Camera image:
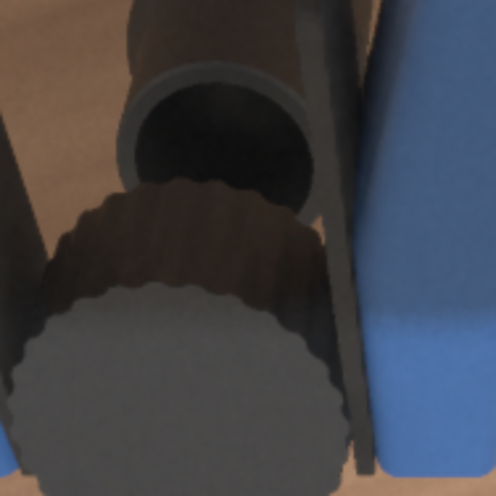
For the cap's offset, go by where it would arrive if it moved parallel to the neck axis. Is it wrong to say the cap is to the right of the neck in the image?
No
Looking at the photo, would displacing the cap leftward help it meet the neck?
Yes
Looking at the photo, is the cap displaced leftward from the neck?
No
